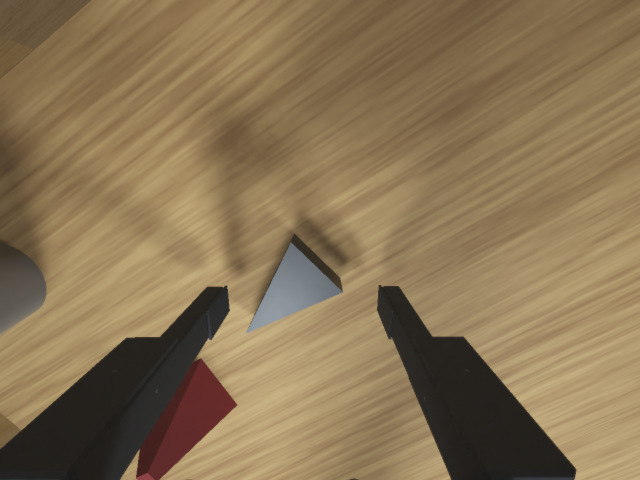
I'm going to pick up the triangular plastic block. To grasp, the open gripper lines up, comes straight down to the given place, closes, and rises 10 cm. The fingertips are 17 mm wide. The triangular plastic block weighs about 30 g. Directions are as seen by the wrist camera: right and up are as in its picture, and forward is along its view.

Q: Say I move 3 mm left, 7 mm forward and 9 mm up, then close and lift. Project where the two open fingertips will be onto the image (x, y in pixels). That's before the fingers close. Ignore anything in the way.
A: [227, 281] and [370, 280]

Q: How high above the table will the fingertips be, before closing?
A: 15 mm

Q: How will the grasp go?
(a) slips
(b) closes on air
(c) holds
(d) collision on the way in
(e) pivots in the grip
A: c

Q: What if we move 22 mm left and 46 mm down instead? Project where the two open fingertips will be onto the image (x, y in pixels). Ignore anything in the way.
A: [193, 372] and [341, 372]

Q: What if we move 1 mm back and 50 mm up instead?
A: [228, 217] and [377, 217]

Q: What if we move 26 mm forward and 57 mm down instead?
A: [241, 369] and [369, 368]

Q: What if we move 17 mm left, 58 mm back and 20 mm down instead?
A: [136, 380] and [365, 379]

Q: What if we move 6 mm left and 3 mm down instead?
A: [219, 303] and [368, 303]

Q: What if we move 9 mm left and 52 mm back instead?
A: [165, 324] and [382, 324]

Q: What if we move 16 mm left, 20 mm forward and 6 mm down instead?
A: [215, 300] and [347, 300]
